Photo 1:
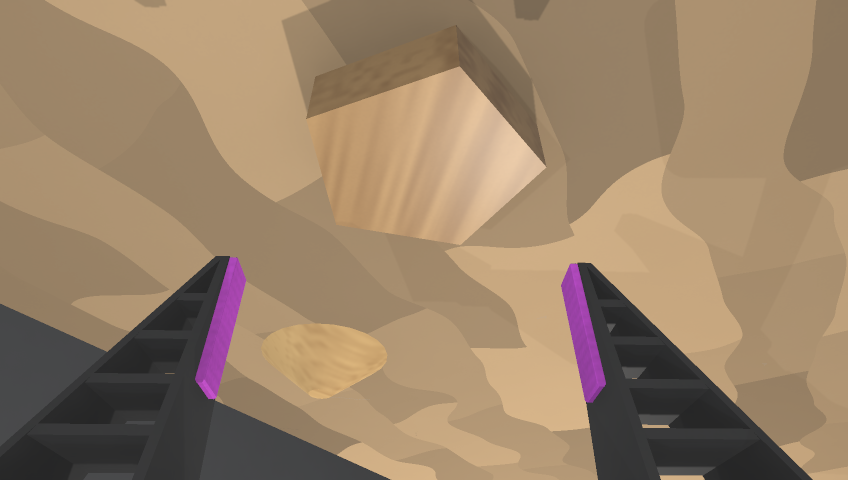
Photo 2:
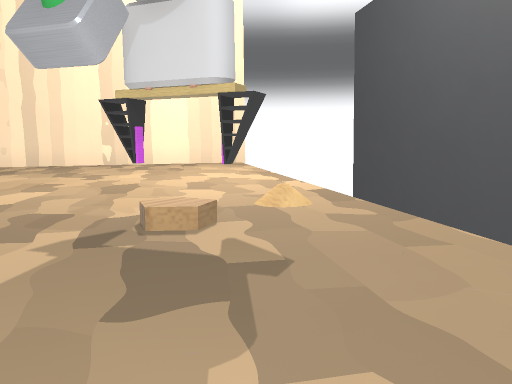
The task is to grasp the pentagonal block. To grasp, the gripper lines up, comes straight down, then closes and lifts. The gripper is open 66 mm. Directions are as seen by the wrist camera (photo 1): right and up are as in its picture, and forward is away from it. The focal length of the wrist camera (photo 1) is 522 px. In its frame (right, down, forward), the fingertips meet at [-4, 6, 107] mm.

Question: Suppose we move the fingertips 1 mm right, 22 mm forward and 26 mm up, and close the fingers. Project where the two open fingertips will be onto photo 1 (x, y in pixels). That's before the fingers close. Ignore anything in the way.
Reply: [276, 157] and [542, 163]

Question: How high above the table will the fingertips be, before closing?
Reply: 8 mm

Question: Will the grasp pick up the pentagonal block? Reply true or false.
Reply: true
